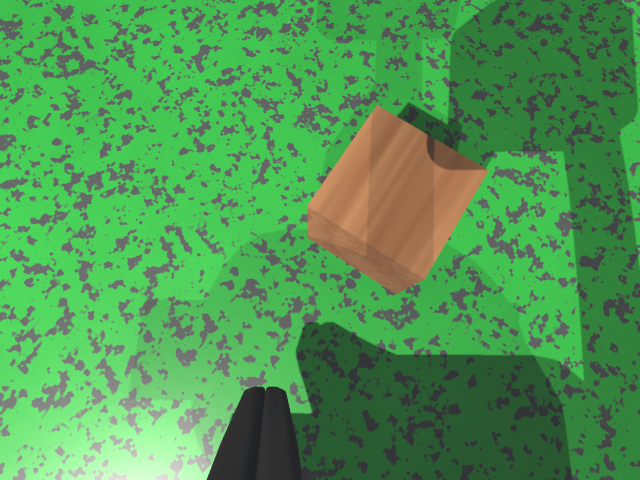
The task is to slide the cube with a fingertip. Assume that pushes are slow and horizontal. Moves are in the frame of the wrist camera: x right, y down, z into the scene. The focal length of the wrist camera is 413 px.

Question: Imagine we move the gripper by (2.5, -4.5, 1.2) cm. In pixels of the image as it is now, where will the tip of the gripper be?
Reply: (367, 207)

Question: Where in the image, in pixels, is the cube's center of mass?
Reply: (387, 208)

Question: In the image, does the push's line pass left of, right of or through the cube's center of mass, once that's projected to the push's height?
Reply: Left of it

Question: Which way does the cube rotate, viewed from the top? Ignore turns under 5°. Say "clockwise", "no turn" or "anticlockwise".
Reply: clockwise
